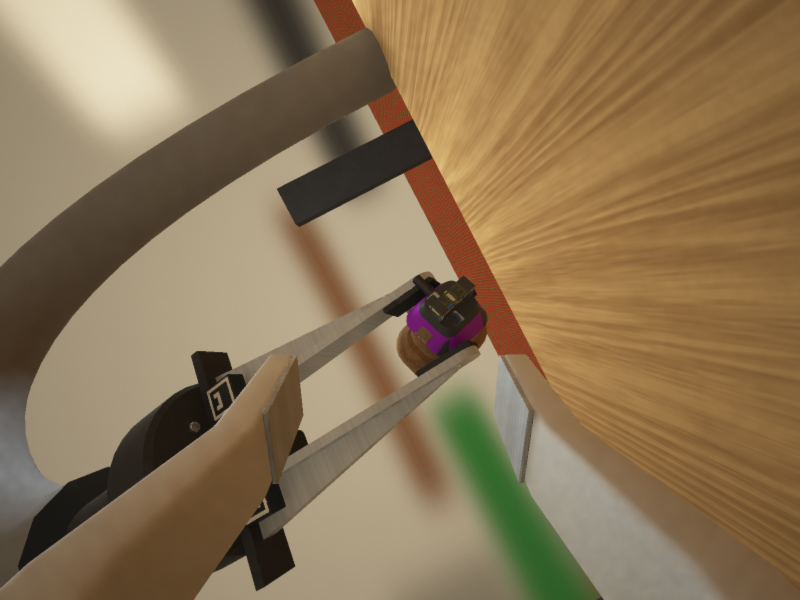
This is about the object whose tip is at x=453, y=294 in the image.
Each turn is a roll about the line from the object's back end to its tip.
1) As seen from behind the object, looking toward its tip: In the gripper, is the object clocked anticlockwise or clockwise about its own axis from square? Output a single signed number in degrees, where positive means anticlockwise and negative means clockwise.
-17
